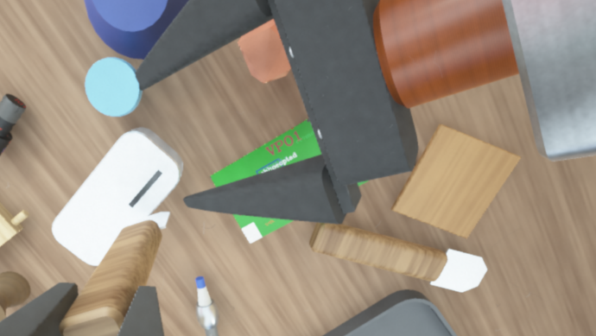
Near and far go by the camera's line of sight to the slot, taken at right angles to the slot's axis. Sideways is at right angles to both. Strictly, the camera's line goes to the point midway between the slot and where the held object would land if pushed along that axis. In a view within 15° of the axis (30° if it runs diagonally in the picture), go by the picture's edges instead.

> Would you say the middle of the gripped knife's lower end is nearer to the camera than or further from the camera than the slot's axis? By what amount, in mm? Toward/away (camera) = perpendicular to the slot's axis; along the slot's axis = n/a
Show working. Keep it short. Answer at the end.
Leading end at (150, 215), slot at (145, 189)
Gap along the axis ≈ 3.3 mm
Pushed straight in, it lands at (151, 214)
Its miss has a component of 18.4 px further from the camera
Scale that way ≈ 1.57 px/mm
Offset = 18.4 / 1.57 = 11.7 mm
So: 11.7 mm further
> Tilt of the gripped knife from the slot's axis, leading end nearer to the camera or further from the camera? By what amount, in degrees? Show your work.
If it were straight, the gripped knife would be seen about 21° from end-on
It's seen about 20° from end-on
Its rear end leans 21 - 20 = 1° nearer to the camera, so its leading end points further from the camera
So: 1 degree further
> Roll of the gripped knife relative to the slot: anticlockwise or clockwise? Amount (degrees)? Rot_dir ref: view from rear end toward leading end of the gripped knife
30 degrees clockwise
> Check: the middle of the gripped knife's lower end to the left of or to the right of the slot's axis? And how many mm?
10.7 mm right
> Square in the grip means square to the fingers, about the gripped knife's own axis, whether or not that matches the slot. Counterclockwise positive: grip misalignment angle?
+20°
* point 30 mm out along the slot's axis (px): (135, 203)
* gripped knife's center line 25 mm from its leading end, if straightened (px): (143, 230)
